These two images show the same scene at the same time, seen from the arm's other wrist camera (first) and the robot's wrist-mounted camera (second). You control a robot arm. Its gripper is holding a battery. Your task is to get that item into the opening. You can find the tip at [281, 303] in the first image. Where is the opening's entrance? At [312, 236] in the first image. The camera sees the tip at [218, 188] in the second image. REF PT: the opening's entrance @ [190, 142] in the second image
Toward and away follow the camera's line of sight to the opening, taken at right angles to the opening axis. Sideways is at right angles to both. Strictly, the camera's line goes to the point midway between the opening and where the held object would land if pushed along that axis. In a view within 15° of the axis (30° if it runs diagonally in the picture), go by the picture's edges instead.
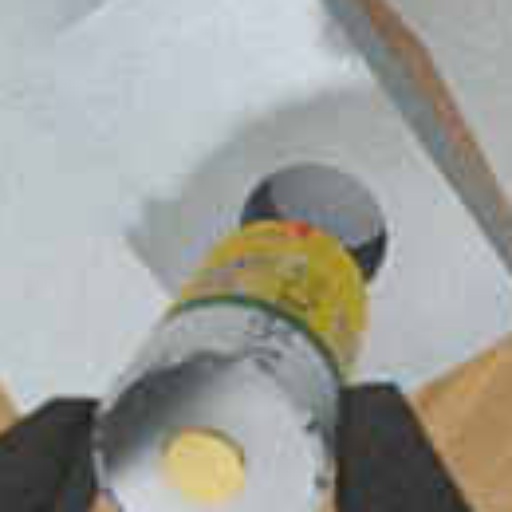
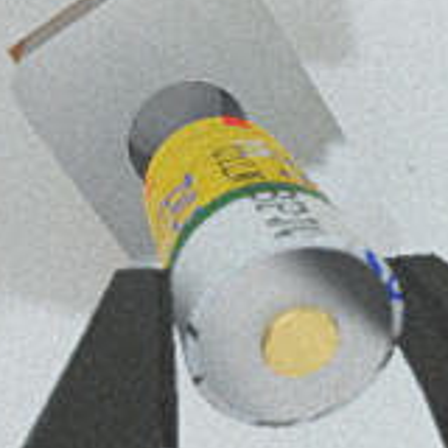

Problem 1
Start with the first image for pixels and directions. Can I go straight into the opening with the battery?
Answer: Yes. It's lined up and straight, so push it straight in.

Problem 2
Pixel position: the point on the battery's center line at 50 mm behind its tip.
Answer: [205, 464]

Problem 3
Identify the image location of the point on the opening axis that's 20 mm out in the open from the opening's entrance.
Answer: [294, 275]

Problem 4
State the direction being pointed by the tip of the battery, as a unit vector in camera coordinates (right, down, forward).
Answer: [0.03, -0.28, 0.96]

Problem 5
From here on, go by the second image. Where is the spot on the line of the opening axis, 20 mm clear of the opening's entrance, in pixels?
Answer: [206, 170]

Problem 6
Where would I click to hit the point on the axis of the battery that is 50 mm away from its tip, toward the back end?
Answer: [298, 339]

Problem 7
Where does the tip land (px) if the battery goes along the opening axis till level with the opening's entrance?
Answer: [190, 141]

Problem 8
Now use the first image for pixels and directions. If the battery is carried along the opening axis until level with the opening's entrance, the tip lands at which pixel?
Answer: [312, 237]
